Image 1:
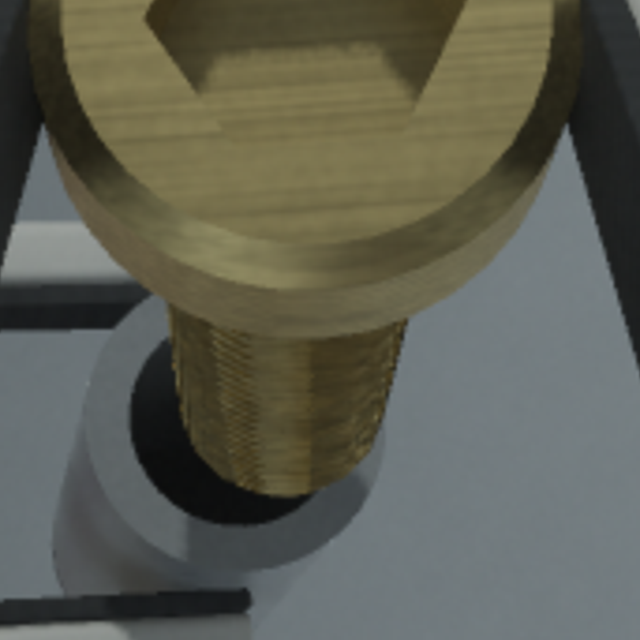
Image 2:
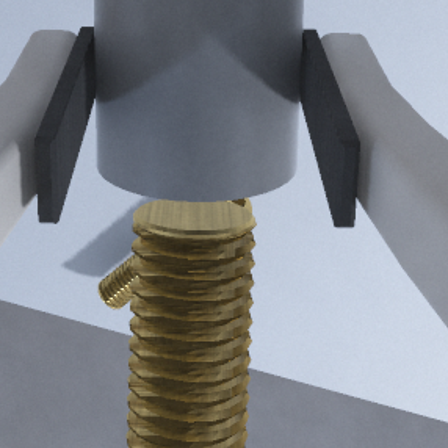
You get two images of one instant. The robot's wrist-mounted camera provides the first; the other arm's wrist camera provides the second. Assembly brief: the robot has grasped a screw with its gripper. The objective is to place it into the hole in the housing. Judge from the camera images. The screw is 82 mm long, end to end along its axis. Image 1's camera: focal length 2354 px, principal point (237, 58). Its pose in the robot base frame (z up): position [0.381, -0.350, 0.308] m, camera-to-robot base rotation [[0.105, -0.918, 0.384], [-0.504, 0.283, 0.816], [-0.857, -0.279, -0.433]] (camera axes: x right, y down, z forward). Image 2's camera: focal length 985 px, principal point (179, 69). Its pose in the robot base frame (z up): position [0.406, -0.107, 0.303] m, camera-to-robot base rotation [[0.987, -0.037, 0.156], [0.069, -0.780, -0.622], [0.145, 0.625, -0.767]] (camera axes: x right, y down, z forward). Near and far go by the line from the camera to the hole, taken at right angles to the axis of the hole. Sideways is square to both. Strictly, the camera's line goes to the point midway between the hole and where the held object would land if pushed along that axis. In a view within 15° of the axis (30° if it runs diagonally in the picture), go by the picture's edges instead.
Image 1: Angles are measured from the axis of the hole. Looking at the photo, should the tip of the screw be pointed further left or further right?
It should be pointed further left.
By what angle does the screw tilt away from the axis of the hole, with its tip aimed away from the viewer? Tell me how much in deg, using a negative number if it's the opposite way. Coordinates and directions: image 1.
5
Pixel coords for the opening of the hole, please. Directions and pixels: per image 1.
(236, 418)
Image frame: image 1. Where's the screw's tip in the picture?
(283, 396)
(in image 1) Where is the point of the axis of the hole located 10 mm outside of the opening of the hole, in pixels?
(252, 388)
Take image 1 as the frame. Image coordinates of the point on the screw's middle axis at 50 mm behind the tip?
(294, 212)
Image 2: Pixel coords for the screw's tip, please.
(194, 213)
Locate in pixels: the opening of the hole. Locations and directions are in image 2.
(196, 162)
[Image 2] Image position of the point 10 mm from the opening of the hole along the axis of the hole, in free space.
(195, 238)
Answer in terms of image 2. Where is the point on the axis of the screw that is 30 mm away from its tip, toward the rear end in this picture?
(186, 437)
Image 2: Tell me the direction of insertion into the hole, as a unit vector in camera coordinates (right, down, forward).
[0.01, -0.96, -0.27]
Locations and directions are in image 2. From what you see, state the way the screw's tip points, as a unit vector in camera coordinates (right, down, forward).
[0.03, -0.99, -0.14]
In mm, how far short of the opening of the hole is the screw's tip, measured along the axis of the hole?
7.8 mm
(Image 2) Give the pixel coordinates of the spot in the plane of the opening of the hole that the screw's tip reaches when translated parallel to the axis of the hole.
(194, 154)
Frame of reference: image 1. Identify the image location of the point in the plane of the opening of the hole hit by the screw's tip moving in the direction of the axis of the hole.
(269, 419)
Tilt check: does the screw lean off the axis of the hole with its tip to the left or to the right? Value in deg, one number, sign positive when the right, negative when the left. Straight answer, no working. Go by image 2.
1
